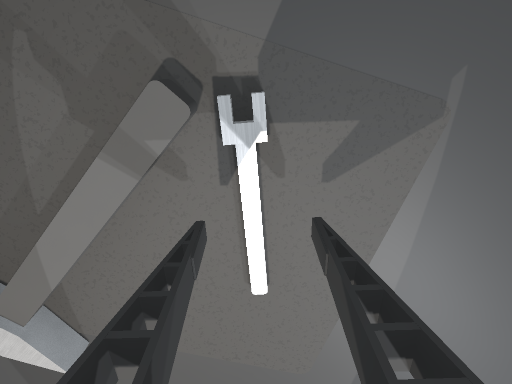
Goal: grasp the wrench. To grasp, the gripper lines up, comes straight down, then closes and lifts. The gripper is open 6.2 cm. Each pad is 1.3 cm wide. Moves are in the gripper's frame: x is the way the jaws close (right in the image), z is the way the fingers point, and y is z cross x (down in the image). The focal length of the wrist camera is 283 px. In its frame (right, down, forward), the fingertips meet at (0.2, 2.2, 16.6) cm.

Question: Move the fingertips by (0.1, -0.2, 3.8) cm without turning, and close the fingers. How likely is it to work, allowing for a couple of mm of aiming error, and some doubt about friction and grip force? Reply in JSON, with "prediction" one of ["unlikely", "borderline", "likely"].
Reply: {"prediction": "borderline"}

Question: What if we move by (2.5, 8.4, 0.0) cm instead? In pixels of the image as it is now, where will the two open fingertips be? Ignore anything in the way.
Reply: (254, 331) and (341, 329)

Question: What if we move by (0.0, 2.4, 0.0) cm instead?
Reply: (210, 263) and (309, 260)

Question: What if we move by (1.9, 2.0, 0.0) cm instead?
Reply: (239, 257) and (340, 254)

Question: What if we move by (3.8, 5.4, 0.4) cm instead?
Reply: (270, 294) and (362, 291)

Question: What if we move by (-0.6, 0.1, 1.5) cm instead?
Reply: (199, 219) and (297, 216)

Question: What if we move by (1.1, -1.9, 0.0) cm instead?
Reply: (221, 201) and (332, 197)
